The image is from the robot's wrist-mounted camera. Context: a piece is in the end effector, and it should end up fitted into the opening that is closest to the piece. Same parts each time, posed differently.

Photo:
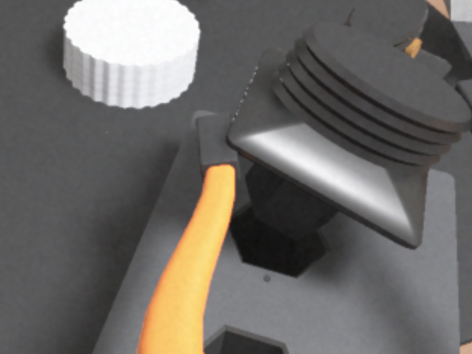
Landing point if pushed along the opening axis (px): (278, 221)
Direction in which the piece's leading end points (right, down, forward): [-0.36, 0.66, 0.66]
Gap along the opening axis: 8.4 mm

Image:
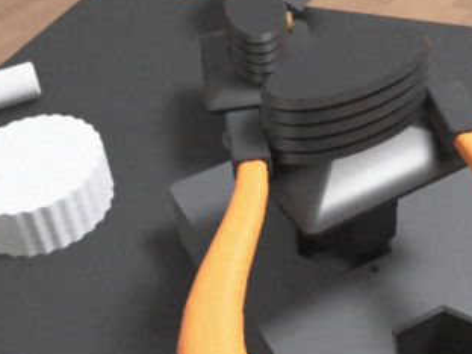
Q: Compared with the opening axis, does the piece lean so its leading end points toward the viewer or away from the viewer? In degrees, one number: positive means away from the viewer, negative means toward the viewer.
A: 0
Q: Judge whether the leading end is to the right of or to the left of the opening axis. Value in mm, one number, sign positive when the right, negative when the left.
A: 2.4
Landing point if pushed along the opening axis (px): (349, 236)
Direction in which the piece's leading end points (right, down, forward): [0.15, 0.80, 0.58]
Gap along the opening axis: 6.1 mm

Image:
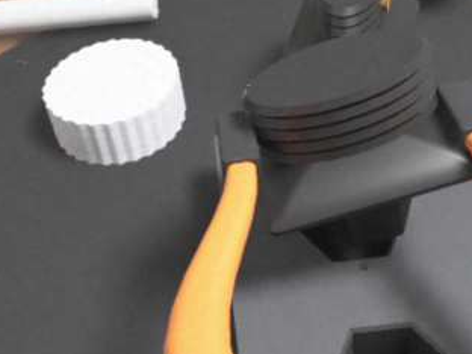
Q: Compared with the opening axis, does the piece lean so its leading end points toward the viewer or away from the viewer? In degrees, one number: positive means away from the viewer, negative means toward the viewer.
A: 3
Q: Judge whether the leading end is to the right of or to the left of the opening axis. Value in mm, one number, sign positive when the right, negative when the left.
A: 4.4
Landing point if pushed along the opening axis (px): (366, 220)
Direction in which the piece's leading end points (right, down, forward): [0.32, 0.72, 0.62]
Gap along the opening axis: 4.3 mm

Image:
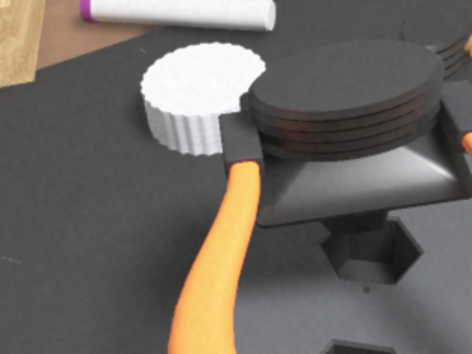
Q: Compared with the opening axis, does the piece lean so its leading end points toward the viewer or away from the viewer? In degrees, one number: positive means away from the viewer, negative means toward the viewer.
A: 13
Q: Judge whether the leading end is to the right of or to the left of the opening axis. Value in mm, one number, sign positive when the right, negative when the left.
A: -5.8
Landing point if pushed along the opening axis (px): (349, 241)
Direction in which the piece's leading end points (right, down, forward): [0.21, 0.64, 0.74]
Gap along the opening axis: 17.7 mm

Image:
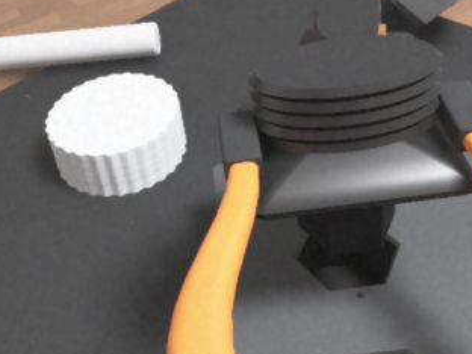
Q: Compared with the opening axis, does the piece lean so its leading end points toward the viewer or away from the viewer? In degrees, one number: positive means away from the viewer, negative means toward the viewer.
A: 0
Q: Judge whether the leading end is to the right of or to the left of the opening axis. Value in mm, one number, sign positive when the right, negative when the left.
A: 0.0
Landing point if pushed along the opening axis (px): (346, 250)
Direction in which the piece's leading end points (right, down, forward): [0.15, 0.80, 0.58]
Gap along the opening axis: 11.7 mm

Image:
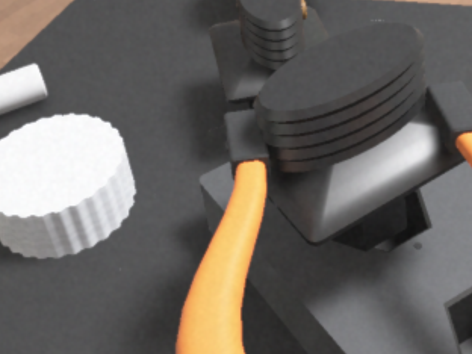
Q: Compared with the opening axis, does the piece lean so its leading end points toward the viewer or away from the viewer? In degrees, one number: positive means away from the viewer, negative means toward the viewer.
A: 4
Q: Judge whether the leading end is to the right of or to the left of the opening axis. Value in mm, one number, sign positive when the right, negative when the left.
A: -4.9
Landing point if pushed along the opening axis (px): (360, 224)
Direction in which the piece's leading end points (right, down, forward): [0.26, 0.75, 0.61]
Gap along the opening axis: 3.9 mm

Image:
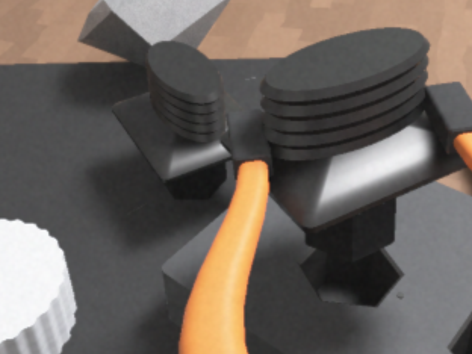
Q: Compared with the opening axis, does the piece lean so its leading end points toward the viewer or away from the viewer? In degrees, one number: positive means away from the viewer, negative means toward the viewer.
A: -2
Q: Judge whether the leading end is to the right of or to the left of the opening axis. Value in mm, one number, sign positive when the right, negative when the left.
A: -1.6
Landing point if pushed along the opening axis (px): (343, 278)
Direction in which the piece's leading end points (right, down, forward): [0.13, 0.85, 0.52]
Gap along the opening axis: 20.4 mm

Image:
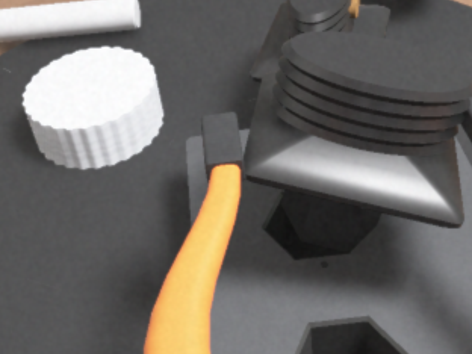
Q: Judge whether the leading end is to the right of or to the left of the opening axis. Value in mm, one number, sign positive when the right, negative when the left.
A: 3.9
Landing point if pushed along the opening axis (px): (327, 233)
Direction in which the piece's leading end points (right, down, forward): [-0.09, 0.78, 0.61]
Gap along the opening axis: 7.0 mm
